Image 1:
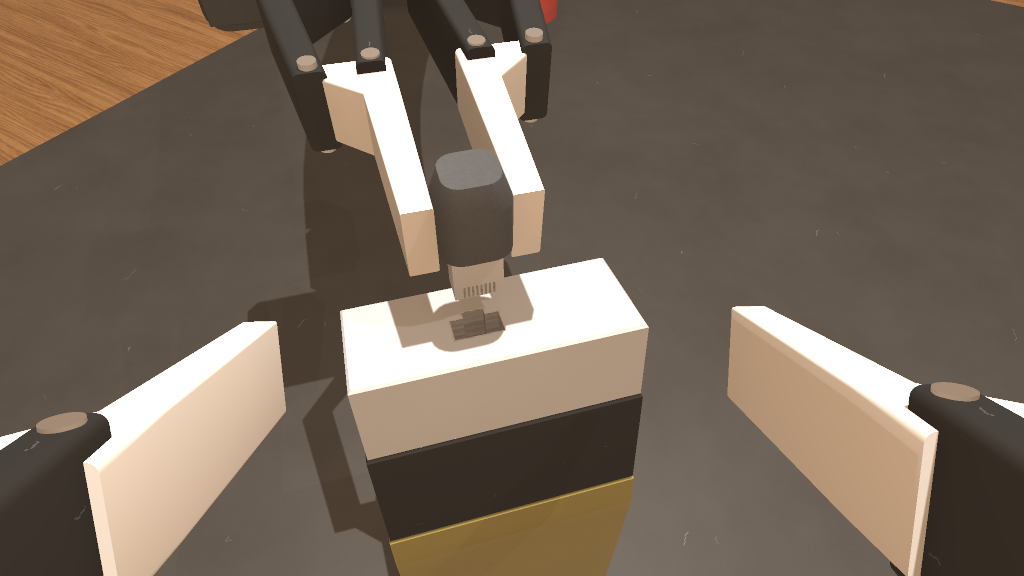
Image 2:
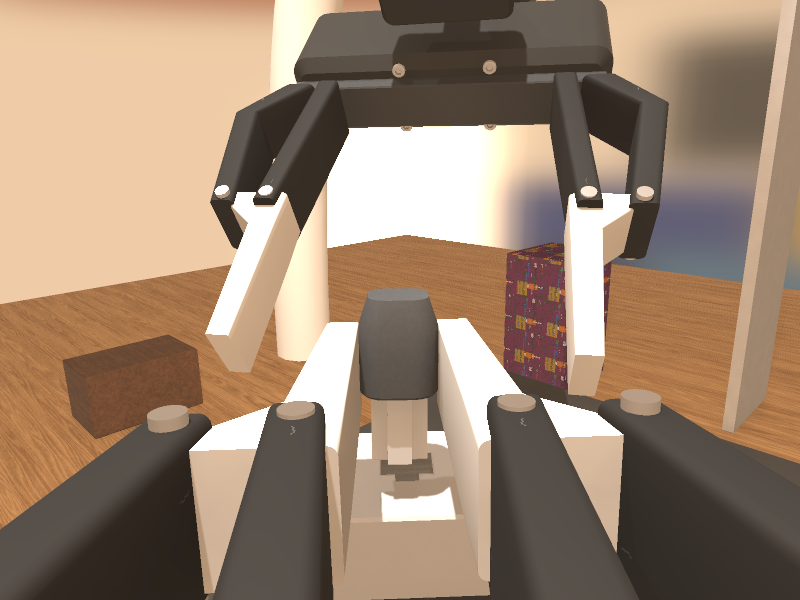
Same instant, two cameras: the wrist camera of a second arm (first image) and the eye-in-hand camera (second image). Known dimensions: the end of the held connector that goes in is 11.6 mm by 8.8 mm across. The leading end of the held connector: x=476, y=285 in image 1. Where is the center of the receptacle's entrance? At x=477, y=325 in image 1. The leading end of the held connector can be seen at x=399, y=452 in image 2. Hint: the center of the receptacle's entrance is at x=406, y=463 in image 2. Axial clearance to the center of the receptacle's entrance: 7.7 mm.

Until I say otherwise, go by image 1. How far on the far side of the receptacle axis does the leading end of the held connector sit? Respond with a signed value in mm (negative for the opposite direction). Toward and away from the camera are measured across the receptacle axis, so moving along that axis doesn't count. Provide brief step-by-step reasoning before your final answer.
Image 1: tip at x=476, y=285, receptacle at x=477, y=325
Image 2: tip at x=399, y=452, receptacle at x=406, y=463
Let g be the gap along the axis, d the offset away from image 1's camera, and s the offset to the right in image 1
s ≈ 0.8 mm
In image 1 it looks 9.4 mm out along the axis: 0.74 g + 0.67 d = 9.4
In image 2 it looks 2.3 mm out along the axis: 0.76 g - 0.65 d + 0.08 s = 2.3
Solving: g = 7.7 mm, d = 5.5 mm
So: 5.5
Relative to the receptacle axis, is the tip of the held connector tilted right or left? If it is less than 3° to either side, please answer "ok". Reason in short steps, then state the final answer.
Tip at x=476, y=285
30 mm back along its center line: x=470, y=188
If it were straight, that would be at x=465, y=171
The difference has a component of 3.2 px right
At about 4.95 px/mm, that's 3.2 / 4.95 = 0.6 mm
Its rear end leans asin(0.6 / 30) = 1° that way, so its tip points left
So: ok
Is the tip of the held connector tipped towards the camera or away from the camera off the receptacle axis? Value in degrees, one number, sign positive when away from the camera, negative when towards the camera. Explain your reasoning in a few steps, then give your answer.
If it were straight, the held connector would be seen about 52° from end-on
It's seen about 40° from end-on
Its rear end leans 52 - 40 = 12° towards the camera, so its tip points away from the camera
So: 12
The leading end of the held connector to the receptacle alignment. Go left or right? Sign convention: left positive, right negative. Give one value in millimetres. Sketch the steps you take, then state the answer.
Tip at x=476, y=285, receptacle at x=477, y=325
Gap along the axis ≈ 7.7 mm
Pushed straight in, it lands at x=479, y=310
Its miss has a component of 3.6 px right
Scale that way ≈ 4.18 px/mm
Offset = 3.6 / 4.18 = 0.9 mm
So: 0.9
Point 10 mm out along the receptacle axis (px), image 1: x=473, y=292
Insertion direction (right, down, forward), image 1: [0.04, 0.78, 0.63]
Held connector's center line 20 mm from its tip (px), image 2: x=398, y=364
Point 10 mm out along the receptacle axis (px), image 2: x=406, y=428
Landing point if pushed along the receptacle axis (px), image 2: x=399, y=480
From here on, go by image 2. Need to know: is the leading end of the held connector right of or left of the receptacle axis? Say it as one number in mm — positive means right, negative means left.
-1.5
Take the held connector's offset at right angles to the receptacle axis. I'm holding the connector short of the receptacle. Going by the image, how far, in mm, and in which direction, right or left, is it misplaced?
1.5 mm, left
